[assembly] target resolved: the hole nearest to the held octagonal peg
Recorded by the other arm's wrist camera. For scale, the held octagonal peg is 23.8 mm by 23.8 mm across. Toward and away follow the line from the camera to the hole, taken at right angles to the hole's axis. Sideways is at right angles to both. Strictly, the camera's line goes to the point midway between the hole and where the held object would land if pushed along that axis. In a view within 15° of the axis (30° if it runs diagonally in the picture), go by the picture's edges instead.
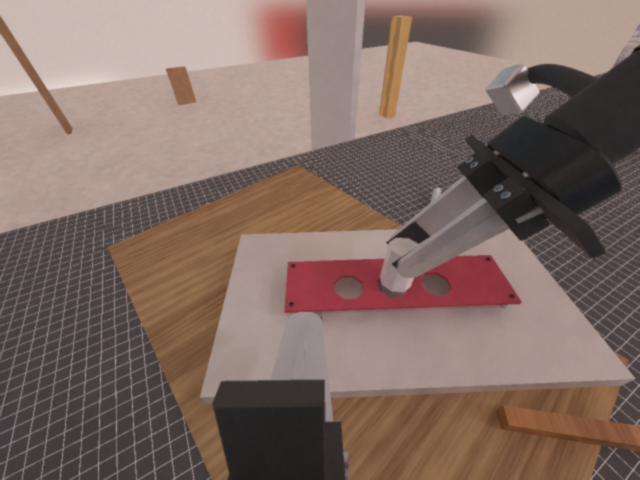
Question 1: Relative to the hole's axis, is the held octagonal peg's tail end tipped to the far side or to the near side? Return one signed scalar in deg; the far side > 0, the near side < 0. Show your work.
If it were straight, the held octagonal peg would be seen about 40° from end-on
It's seen about 48° from end-on
Its tail end leans 48 - 40 = 8° to the far side, so its tip points to the near side
So: 8
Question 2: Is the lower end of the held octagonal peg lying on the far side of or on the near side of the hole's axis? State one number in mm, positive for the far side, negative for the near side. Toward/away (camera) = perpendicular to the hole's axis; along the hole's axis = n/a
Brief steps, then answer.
Tip at [395, 281], hole at [392, 285]
Gap along the axis ≈ 4.1 mm
Pushed straight in, it lands at [394, 284]
Its miss has a component of 1.3 px to the far side
Scale that way ≈ 0.92 px/mm
Offset = 1.3 / 0.92 = 1.4 mm
So: 1.4
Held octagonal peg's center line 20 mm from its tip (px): [400, 263]
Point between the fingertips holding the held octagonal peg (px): [396, 259]
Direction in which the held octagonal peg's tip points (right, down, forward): [-0.06, 0.80, 0.59]
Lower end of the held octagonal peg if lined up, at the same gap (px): [393, 282]
